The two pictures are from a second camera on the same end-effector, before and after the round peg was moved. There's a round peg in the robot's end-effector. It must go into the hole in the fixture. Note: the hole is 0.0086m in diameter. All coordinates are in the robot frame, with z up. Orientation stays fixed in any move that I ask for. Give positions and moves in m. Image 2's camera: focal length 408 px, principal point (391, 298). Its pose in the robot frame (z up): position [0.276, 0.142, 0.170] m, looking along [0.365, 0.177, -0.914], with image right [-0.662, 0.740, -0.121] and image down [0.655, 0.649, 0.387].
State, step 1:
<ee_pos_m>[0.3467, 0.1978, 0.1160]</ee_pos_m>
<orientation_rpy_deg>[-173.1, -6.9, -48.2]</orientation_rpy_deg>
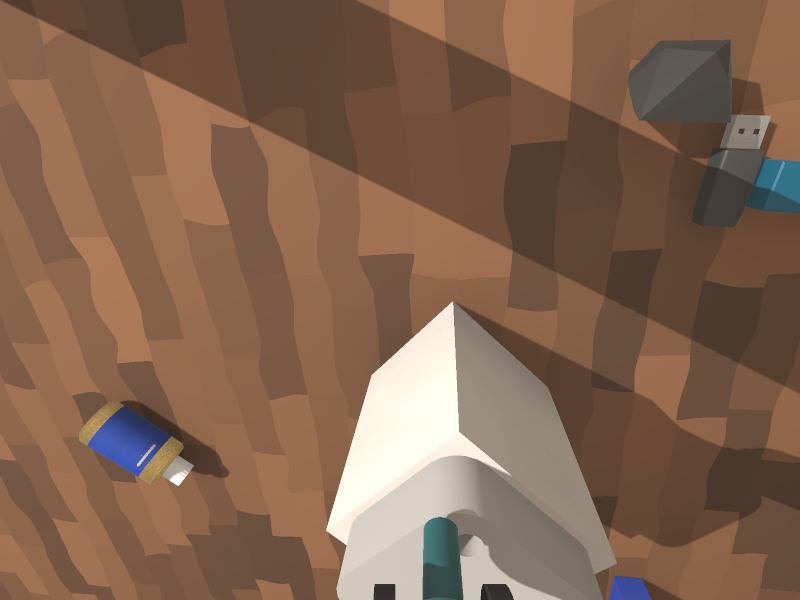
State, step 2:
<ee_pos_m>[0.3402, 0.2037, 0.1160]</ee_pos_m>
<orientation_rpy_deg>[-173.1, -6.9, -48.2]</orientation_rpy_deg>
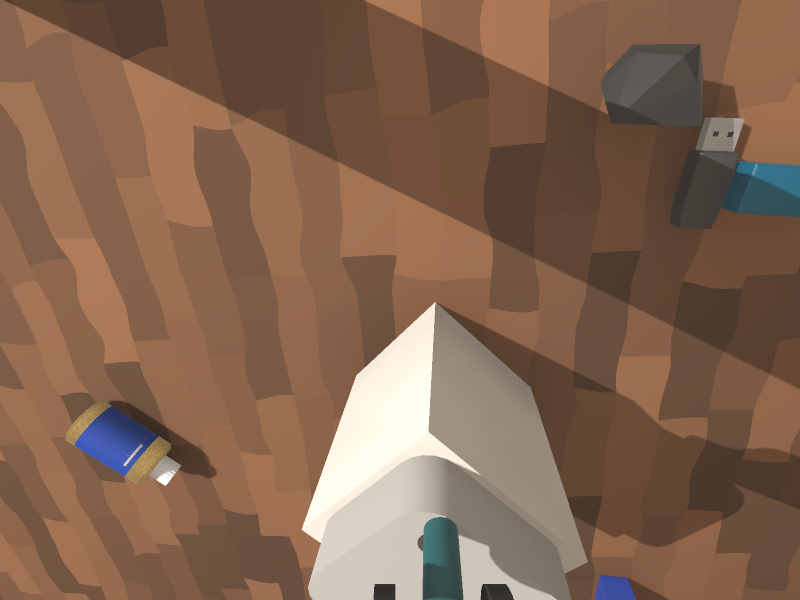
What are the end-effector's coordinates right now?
[0.3402, 0.2037, 0.1160]

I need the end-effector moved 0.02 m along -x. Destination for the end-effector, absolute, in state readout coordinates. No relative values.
[0.3202, 0.2037, 0.1160]

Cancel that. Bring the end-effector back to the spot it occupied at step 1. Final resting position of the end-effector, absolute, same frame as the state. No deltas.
[0.3467, 0.1978, 0.1160]
